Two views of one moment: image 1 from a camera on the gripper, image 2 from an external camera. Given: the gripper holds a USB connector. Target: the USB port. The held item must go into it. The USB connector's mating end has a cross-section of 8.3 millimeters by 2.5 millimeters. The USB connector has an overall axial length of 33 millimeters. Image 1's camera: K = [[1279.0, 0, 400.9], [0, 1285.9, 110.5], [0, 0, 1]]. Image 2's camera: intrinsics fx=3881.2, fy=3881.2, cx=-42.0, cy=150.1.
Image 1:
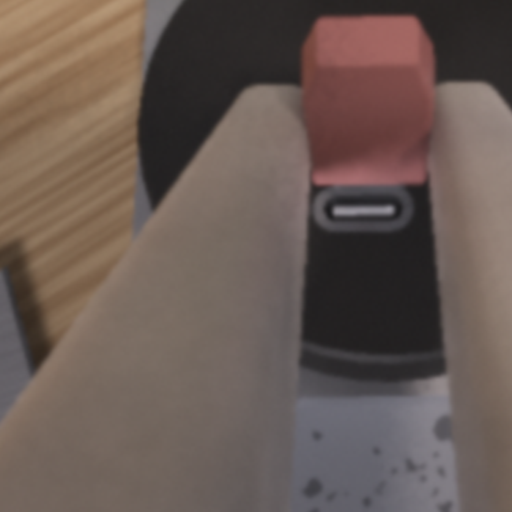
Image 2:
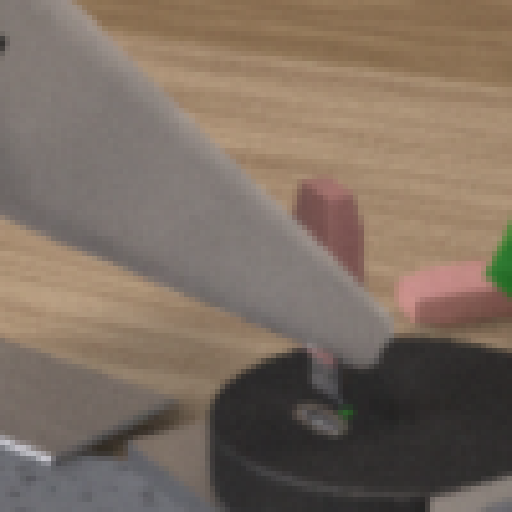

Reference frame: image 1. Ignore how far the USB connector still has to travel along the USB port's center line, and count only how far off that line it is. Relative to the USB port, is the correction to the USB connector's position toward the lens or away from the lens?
Toward the lens

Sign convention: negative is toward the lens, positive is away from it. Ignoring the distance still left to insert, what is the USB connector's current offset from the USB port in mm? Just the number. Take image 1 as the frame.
1.2
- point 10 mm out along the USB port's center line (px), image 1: (362, 175)
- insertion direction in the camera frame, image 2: [0.05, 0.93, 0.35]
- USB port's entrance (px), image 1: (363, 208)
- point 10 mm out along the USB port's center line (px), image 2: (320, 360)
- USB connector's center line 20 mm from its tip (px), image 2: (328, 270)
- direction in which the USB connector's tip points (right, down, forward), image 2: [0.05, 0.93, 0.35]
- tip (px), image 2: (330, 391)
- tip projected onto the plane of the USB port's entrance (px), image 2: (330, 419)

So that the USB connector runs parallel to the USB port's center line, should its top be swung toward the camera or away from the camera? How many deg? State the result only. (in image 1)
0°

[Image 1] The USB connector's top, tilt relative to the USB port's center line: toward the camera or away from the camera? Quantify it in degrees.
0°
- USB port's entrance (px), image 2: (321, 419)
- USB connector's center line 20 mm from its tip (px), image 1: (368, 106)
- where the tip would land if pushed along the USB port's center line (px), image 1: (369, 197)
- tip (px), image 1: (369, 182)
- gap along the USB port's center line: 4.8 mm
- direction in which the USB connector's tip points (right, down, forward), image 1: [-0.02, 0.41, 0.91]
